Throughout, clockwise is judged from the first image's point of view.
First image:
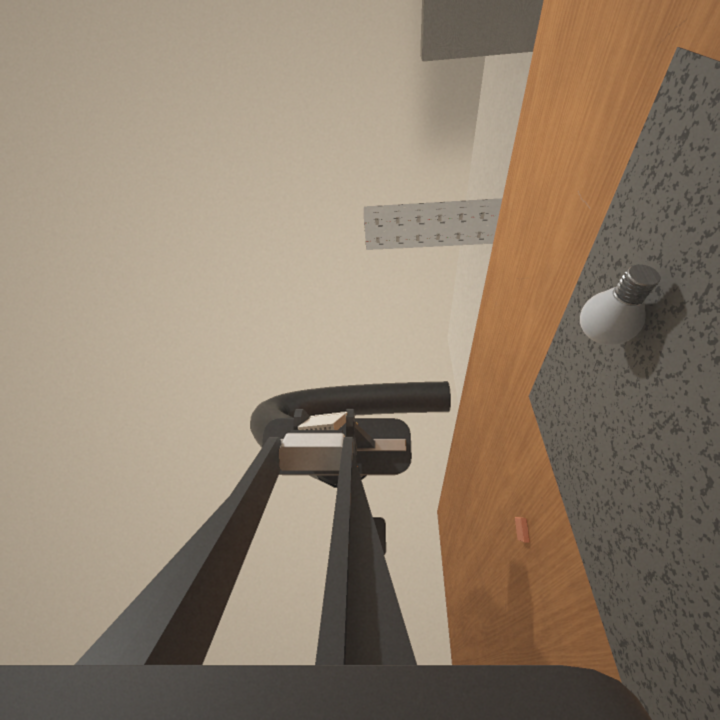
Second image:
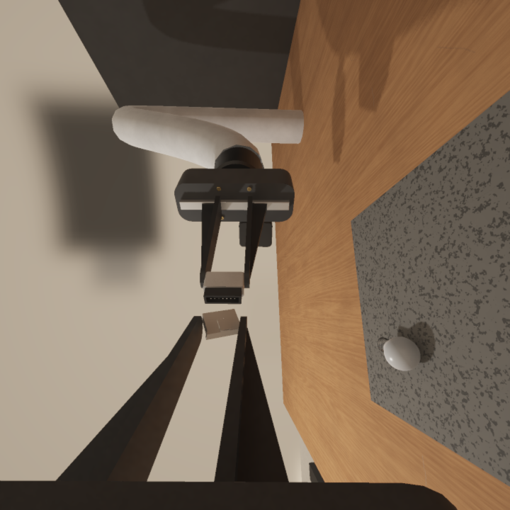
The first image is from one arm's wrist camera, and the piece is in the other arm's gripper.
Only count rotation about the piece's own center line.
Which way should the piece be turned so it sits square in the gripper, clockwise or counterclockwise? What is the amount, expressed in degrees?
14° clockwise
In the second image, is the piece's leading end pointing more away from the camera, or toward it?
Away
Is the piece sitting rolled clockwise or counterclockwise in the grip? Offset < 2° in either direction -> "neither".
Counterclockwise
